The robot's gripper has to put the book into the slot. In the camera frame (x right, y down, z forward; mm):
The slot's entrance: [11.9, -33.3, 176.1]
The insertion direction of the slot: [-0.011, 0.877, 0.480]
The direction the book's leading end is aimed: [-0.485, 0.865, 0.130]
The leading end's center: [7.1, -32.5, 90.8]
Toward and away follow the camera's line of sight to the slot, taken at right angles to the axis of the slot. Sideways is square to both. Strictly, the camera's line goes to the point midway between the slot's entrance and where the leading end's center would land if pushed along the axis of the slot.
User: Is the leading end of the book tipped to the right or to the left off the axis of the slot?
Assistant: left
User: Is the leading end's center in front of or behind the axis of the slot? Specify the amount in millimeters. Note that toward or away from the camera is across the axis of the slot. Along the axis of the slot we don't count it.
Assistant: 75.4 mm in front
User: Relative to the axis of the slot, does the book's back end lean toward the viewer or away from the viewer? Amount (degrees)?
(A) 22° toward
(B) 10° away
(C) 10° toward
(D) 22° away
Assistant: D
